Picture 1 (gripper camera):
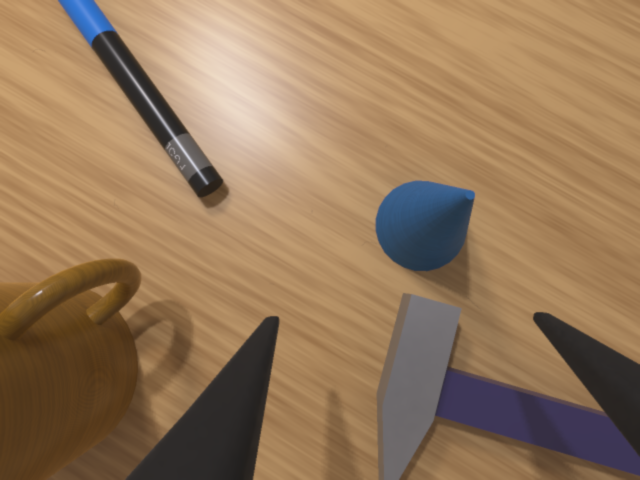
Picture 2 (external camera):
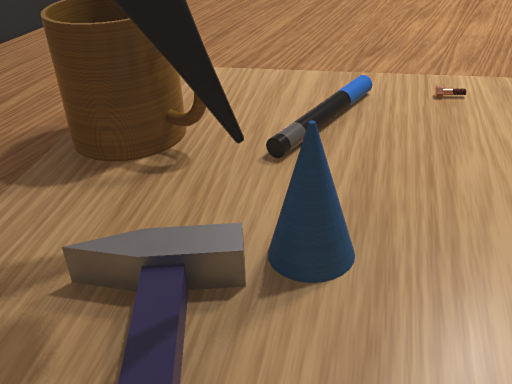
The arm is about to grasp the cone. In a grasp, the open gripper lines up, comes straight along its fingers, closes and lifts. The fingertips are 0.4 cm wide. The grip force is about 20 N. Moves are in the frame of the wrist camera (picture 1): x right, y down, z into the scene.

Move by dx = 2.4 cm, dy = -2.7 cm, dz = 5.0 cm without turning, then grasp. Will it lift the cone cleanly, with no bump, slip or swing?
No.
